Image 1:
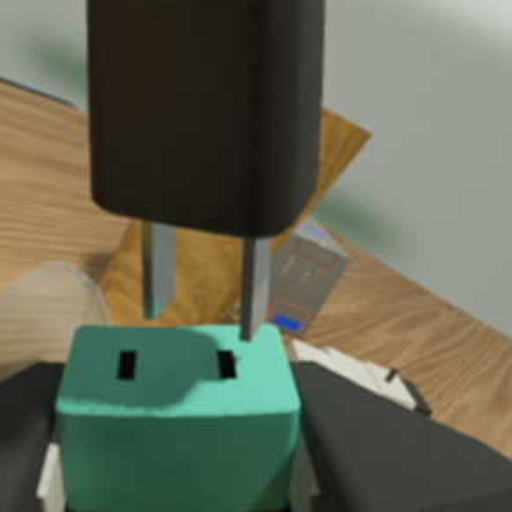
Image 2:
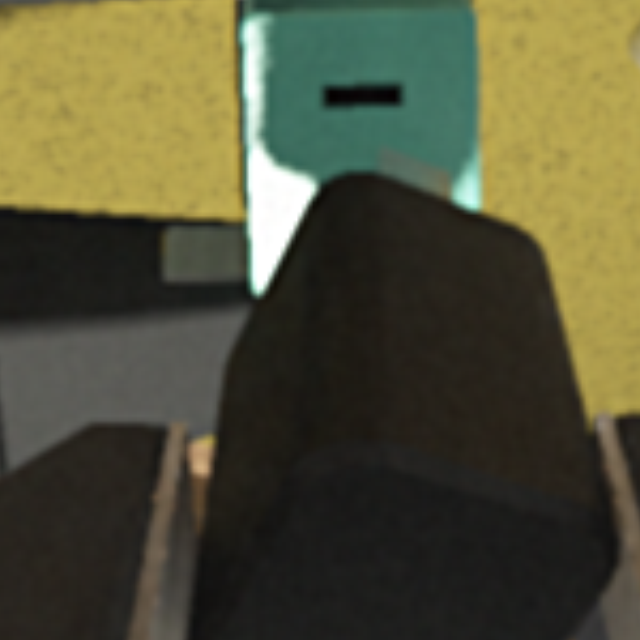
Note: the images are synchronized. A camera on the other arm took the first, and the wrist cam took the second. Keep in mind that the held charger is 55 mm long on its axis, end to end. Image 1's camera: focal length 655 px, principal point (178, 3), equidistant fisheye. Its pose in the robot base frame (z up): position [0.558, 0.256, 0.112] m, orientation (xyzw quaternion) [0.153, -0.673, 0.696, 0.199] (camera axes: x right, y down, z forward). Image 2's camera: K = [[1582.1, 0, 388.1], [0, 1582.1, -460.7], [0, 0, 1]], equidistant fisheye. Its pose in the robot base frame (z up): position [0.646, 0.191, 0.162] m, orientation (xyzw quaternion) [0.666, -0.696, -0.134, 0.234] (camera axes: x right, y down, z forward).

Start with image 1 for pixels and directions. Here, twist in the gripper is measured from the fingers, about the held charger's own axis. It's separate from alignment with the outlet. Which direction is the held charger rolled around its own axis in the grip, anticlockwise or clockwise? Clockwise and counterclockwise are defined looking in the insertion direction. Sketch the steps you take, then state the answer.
Across its tip, its midline runs from (154, 308) to (258, 332)
Square in the fingers, that would run from (148, 321) to (261, 319)
So it's rolled about 25° clockwise
Answer: Clockwise
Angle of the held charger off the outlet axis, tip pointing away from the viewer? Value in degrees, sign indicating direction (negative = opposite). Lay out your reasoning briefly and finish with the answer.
If it were straight, the held charger would be seen about 59° from end-on
It's seen about 57° from end-on
Its rear end leans 59 - 57 = 2° toward the viewer, so its tip points away from the viewer
Answer: 2
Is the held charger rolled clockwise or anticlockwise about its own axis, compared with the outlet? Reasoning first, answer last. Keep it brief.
Across its tip, its midline runs from (154, 308) to (258, 332)
Matched to the outlet, that would run from (148, 321) to (261, 319)
So it's rolled about 25° clockwise
Answer: Clockwise
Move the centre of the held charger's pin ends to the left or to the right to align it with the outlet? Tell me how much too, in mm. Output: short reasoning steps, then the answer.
Tip at (204, 320), outlet at (176, 365)
Gap along the axis ≈ 6.1 mm
Pushed straight in, it lands at (204, 359)
Its miss has a component of 27.0 px to the right
Scale that way ≈ 7.81 px/mm
Offset = 27.0 / 7.81 = 3.5 mm
Answer: Left, 3.5 mm
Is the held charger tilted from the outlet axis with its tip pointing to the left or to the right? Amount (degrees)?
0 degrees
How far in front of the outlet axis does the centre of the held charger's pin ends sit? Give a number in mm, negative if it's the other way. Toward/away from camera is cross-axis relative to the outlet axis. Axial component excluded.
-1.3
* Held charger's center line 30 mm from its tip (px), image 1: (208, 92)
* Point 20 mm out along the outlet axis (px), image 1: (177, 226)
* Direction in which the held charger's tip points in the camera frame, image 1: [0.00, 1.00, 0.09]
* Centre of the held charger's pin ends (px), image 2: (380, 224)
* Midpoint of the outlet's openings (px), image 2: (363, 160)
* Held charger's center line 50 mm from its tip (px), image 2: (394, 583)
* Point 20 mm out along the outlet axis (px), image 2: (374, 261)
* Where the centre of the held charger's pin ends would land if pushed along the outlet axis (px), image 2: (377, 195)
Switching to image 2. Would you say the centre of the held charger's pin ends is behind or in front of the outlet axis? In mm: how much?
Behind, 3.6 mm
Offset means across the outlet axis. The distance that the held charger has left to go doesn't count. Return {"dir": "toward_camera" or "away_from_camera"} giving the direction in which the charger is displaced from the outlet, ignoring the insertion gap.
{"dir": "away_from_camera"}
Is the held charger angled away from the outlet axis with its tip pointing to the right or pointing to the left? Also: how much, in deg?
Right, 2 degrees
